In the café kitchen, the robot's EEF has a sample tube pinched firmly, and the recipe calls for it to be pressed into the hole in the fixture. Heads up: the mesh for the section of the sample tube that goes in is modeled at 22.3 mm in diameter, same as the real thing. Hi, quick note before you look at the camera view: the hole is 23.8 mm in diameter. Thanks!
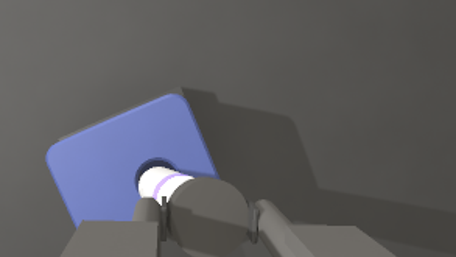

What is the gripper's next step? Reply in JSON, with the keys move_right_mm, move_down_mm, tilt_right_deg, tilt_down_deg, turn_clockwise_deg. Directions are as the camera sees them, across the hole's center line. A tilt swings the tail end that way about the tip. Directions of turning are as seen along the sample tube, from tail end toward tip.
{"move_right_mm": -0.1, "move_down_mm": -1.1, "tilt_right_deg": -8, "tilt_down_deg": 5, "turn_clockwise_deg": 0}
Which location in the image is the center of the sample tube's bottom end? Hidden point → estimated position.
[158, 186]
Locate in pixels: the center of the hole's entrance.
[158, 181]
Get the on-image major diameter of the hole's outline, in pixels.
41 px
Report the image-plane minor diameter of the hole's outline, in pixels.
40 px
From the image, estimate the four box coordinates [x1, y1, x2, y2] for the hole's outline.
[137, 160, 179, 201]
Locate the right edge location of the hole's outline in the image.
[179, 181]
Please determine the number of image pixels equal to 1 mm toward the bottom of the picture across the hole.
1.7
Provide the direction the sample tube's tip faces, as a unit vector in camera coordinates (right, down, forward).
[-0.11, -0.13, 0.99]
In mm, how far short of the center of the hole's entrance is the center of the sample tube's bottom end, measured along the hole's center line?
Hard to tell from nearly end-on: roughly 2 to 34 mm. A look from the side would help.
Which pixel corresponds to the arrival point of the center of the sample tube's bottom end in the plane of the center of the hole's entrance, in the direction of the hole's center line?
[158, 182]
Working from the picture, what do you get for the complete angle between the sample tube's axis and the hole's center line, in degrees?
10 degrees
